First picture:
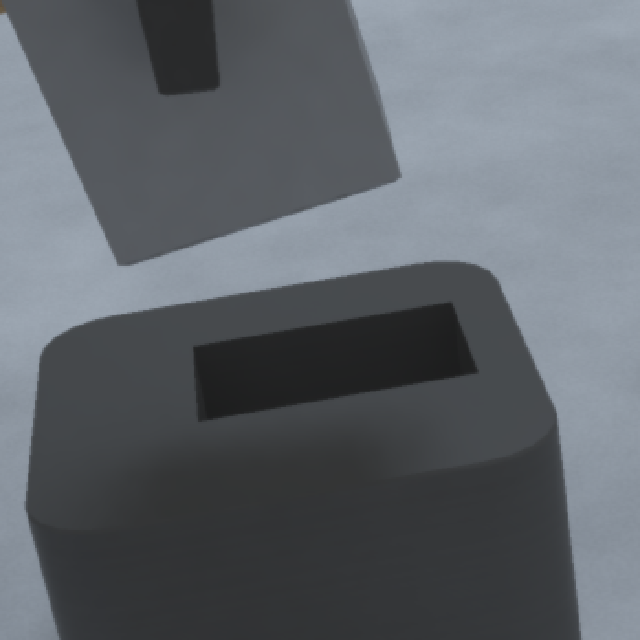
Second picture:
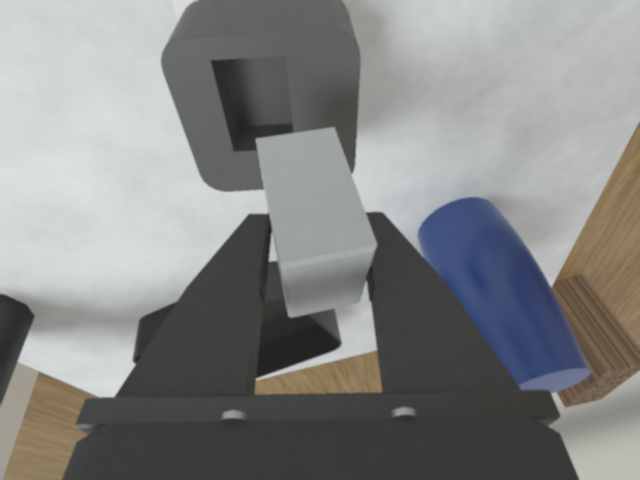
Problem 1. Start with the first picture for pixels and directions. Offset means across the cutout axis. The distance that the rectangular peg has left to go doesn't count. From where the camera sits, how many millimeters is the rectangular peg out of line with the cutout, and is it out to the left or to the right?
6.3 mm, to the left

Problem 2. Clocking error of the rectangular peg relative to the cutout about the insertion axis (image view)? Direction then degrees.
CW 2 deg

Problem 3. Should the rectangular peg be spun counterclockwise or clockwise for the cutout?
Counterclockwise

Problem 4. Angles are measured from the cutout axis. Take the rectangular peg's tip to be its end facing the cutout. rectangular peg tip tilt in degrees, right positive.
9

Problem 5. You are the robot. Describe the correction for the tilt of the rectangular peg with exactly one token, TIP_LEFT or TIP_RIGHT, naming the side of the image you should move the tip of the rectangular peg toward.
TIP_LEFT

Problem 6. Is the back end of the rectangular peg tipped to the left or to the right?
left

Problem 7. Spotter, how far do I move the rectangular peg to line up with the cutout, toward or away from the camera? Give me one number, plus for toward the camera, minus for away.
-15.8 mm

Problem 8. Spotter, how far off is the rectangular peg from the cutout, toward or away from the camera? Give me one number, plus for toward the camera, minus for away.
+15.8 mm

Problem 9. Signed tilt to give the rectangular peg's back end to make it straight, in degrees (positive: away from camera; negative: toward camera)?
+10°

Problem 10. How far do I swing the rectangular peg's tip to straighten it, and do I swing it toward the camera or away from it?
10°, toward the camera
